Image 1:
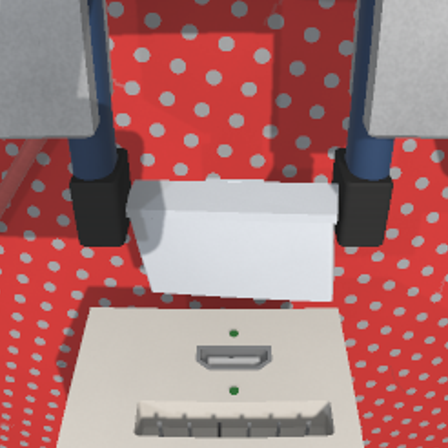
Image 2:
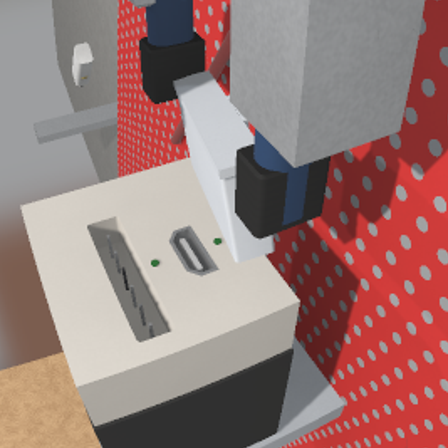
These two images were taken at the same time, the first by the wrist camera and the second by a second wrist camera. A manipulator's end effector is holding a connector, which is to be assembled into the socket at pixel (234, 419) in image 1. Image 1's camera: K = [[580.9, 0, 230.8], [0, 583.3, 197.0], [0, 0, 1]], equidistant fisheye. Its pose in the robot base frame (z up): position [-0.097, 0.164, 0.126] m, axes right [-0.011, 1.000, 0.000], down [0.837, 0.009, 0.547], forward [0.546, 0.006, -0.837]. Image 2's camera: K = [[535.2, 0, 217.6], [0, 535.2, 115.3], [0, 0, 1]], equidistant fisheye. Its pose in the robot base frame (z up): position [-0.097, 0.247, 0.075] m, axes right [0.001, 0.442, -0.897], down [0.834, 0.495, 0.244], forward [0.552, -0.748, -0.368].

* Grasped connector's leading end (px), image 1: (242, 283)
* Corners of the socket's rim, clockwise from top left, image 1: (138, 400), (330, 400), (335, 435), (133, 435)
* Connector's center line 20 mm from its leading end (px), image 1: (231, 212)
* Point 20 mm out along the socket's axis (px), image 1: (234, 353)
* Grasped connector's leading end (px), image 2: (228, 203)
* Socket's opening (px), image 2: (126, 273)
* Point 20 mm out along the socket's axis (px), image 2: (115, 211)
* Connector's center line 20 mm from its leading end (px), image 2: (215, 129)
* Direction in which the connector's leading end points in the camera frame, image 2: [0.15, 0.86, 0.49]
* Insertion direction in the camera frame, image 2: [0.01, 0.84, 0.54]
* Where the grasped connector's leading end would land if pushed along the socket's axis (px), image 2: (228, 243)
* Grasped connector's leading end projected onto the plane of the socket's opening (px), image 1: (241, 327)

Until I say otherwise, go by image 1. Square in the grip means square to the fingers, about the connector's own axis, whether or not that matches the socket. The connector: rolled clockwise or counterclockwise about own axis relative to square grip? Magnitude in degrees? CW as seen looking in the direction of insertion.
Clockwise, 10 degrees

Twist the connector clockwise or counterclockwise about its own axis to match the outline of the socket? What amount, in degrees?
Counterclockwise, 10 degrees

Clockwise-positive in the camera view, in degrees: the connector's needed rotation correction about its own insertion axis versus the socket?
-10°

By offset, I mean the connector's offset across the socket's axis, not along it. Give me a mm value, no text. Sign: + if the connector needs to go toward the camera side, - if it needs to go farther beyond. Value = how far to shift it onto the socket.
25.8

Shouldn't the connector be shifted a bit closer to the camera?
Yes

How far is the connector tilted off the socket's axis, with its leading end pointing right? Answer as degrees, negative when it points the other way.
+6

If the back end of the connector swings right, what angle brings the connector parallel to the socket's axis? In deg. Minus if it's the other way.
+6

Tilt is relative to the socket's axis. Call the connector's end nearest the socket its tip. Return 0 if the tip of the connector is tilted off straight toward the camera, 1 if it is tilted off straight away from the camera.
1

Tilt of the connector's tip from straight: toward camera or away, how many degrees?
Away, 6°
